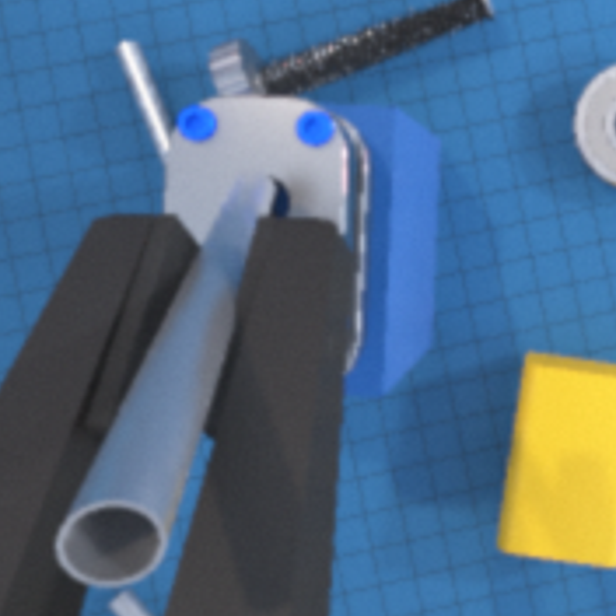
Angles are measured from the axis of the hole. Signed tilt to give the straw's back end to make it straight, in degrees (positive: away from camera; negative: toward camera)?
+14°
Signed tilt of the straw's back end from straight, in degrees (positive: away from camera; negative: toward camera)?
-14°
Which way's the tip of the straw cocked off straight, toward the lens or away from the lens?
Away
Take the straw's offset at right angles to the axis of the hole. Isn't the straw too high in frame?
Yes
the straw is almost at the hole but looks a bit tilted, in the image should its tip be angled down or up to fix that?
its tip should be angled down.
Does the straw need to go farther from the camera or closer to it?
Farther from the camera, by 2.3 mm.
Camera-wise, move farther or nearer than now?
Farther
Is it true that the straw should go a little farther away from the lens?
Yes
